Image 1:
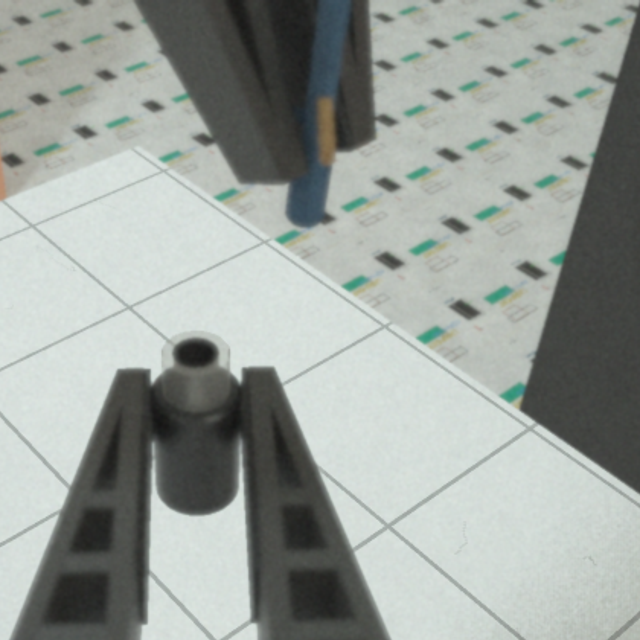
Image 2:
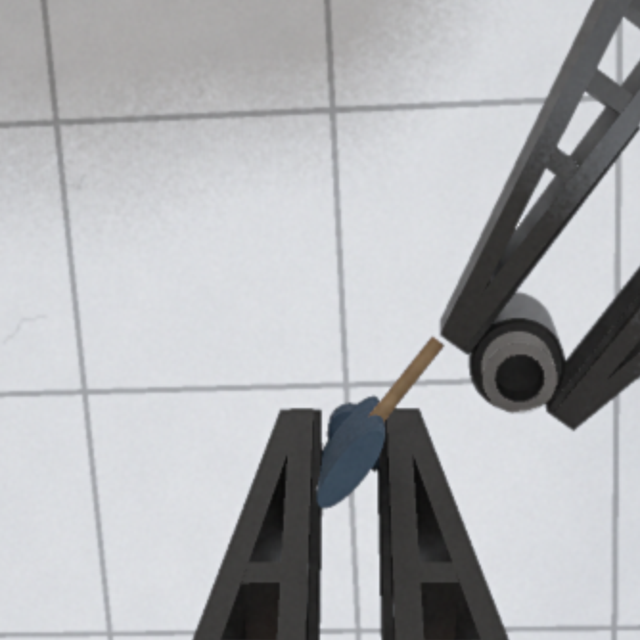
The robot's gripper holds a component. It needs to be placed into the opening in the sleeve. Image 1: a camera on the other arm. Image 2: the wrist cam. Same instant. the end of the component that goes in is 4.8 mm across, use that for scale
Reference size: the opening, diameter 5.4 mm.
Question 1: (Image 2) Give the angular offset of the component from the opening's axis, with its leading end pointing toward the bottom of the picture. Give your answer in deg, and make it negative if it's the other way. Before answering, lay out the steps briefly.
Leading end at (350, 424)
30 mm back along its center line: (350, 468)
If it were straight, that would be at (325, 521)
The difference has a component of 51.7 px toward the top of the picture
At about 11.15 px/mm, that's 51.7 / 11.15 = 4.6 mm
Its back end leans asin(4.6 / 30) = 9° that way, so its leading end points toward the bottom of the picture
Answer: 9
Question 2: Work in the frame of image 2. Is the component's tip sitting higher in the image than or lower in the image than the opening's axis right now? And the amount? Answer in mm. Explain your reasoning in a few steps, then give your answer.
Leading end at (350, 424), opening at (519, 378)
Gap along the axis ≈ 10.8 mm
Pushed straight in, it lands at (357, 398)
Its miss has a component of 23.1 px toward the bottom of the picture
Scale that way ≈ 8.54 px/mm
Offset = 23.1 / 8.54 = 2.7 mm
Answer: Lower, 2.7 mm
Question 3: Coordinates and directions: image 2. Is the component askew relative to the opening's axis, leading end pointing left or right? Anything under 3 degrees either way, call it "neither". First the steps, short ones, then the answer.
Leading end at (350, 424)
30 mm back along its center line: (350, 468)
If it were straight, that would be at (325, 521)
The difference has a component of 25.0 px right
At about 11.74 px/mm, that's 25.0 / 11.74 = 2.1 mm
Its back end leans asin(2.1 / 30) = 4° that way, so its leading end points left
Answer: Left
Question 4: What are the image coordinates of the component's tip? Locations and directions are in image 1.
(304, 214)
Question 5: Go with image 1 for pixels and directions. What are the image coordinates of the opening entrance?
(195, 352)
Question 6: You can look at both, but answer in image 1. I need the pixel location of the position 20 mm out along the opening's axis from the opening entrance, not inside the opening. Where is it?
(193, 211)
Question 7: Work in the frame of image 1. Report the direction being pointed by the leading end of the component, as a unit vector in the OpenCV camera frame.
[-0.03, 0.59, 0.81]
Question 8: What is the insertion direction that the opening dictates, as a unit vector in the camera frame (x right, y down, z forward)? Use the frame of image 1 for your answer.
[0.00, 0.72, 0.70]
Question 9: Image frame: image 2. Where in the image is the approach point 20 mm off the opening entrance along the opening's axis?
(529, 427)
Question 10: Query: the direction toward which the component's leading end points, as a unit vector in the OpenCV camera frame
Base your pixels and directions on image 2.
[0.00, -0.14, 0.99]
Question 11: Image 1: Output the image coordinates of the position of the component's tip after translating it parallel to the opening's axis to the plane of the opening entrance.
(299, 285)
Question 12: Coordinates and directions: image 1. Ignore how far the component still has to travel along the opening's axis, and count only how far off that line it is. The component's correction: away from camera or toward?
Toward the camera.
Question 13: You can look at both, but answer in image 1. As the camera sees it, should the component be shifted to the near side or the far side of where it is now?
the near side
